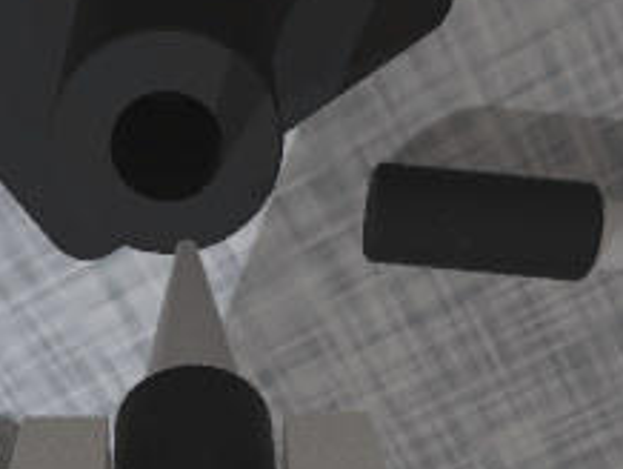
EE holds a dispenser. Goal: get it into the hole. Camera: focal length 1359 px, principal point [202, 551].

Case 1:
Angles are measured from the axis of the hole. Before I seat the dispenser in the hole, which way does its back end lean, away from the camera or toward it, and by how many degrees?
Away from the camera, by 5 degrees.

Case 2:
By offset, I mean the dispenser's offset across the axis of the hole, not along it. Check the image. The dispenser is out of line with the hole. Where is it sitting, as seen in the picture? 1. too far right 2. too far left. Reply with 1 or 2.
1

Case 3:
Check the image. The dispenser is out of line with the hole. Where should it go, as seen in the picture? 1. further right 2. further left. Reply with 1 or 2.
2

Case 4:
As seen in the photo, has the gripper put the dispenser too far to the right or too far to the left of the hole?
It has put it too far to the right.

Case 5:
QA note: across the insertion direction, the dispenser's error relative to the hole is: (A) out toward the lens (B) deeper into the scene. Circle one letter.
B
